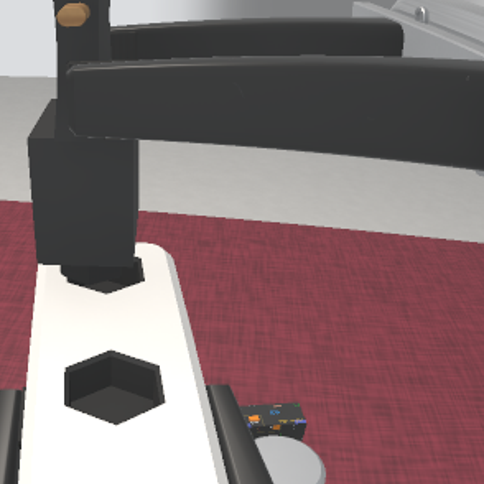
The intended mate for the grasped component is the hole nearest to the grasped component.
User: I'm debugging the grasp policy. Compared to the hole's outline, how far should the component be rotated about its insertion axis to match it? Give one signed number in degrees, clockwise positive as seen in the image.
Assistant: -7.2°
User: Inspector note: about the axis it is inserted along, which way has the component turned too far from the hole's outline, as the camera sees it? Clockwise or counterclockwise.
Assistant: clockwise
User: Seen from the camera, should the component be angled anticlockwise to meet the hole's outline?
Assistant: Yes
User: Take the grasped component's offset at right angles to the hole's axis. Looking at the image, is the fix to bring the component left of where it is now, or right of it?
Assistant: The fix is to bring it right.
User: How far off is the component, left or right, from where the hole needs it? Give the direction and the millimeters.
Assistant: 2.7 mm left
